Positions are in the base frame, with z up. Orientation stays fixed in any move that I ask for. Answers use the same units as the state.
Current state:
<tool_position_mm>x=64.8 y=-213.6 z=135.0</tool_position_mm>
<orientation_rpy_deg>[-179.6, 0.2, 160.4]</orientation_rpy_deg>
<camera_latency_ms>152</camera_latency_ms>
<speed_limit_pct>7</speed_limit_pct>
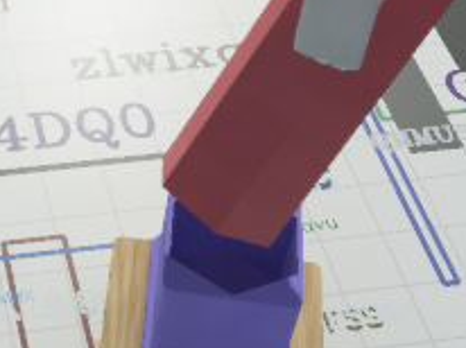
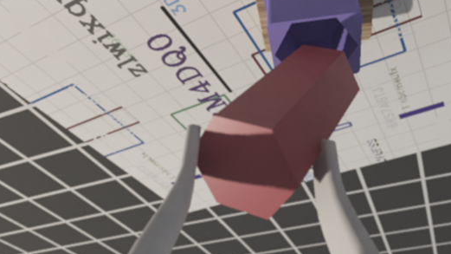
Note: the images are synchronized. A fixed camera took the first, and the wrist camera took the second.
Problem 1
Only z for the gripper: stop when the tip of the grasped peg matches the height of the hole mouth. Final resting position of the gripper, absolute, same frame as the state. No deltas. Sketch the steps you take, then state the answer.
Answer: Now at x=64.8 y=-213.6 z=135.0
Move by x=0.0 y=0.0 z=-14.9
x: 64.8 + 0.0 = 64.8
y: -213.6 + 0.0 = -213.6
z: 135.0 - 14.9 = 120.1
Final answer: x=64.8 y=-213.6 z=120.1
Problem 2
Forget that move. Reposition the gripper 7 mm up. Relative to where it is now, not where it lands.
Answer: x=0.0 y=0.0 z=7.0
